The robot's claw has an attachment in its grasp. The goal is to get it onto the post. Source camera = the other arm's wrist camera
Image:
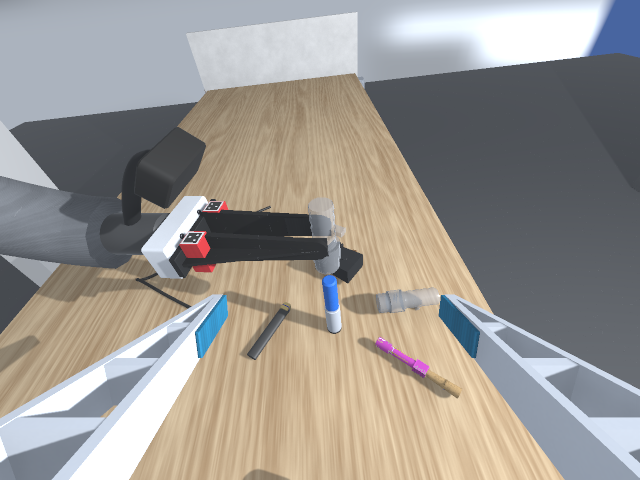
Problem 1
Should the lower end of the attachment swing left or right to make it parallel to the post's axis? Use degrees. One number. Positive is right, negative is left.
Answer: 0
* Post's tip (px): (329, 279)
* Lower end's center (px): (327, 265)
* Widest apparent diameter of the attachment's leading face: 24 px
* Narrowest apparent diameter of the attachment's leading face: 18 px
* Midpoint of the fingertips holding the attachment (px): (329, 237)
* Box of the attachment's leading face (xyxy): [315, 256, 339, 274]
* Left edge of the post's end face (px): (323, 280)
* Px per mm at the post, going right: 1.0
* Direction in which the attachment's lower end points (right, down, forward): [0.09, 0.73, 0.68]
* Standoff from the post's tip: 21.8 mm
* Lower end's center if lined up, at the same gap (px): (327, 265)
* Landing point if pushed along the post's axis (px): (329, 279)
